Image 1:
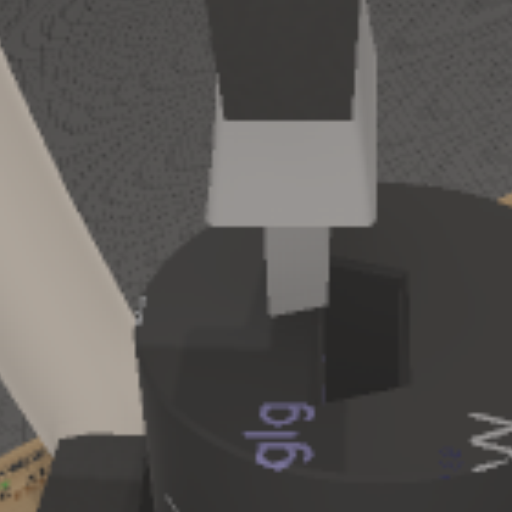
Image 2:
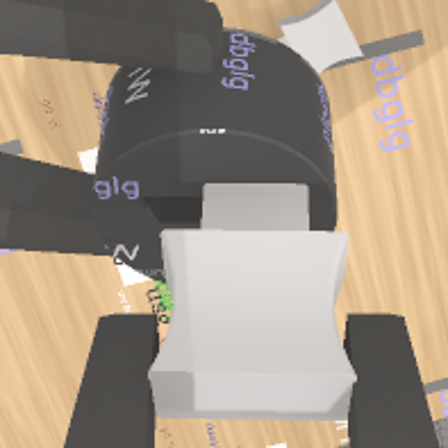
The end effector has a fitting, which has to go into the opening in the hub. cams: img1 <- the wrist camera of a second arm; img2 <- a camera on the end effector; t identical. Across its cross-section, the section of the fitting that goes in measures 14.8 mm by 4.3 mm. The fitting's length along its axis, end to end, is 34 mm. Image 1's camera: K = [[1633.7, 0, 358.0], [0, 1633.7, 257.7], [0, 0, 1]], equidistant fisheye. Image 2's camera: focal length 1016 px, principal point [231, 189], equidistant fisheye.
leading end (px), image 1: [301, 261]
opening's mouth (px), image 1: [360, 325]
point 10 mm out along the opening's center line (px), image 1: [359, 212]
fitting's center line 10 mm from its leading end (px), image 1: [298, 152]
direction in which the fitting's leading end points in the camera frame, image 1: [0.01, 0.81, 0.59]
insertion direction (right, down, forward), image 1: [0.01, 0.82, 0.57]
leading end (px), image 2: [255, 193]
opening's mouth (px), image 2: [202, 212]
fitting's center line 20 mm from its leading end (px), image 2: [253, 305]
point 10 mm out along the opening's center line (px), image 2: [200, 265]
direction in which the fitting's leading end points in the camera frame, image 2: [0.03, -0.74, 0.67]
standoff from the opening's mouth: 0.3 mm
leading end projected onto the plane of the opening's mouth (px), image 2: [255, 191]
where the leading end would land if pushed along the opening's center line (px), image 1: [301, 264]

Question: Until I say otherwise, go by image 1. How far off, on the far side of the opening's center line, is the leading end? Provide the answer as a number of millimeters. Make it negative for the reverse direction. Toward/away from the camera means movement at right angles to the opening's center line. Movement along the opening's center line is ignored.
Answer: 8.1

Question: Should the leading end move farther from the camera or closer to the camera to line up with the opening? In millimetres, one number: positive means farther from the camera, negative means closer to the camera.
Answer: -8.1

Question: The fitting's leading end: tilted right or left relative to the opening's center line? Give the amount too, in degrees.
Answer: 0 degrees

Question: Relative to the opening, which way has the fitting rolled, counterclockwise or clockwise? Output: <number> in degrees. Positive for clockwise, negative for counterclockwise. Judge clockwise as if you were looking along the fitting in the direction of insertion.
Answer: 0

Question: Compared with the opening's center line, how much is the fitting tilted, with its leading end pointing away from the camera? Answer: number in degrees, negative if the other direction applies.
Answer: 1

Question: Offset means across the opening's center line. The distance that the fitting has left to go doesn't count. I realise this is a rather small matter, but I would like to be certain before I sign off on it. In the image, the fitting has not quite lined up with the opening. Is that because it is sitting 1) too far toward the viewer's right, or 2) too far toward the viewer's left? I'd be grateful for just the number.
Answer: 2

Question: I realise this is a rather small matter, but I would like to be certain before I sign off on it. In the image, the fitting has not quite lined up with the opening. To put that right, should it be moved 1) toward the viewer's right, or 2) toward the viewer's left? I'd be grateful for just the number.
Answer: 1

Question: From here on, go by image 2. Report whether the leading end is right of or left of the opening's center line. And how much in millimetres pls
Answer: 7.8 mm right

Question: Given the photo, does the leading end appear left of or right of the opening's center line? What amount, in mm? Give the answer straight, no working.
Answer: 7.8 mm right
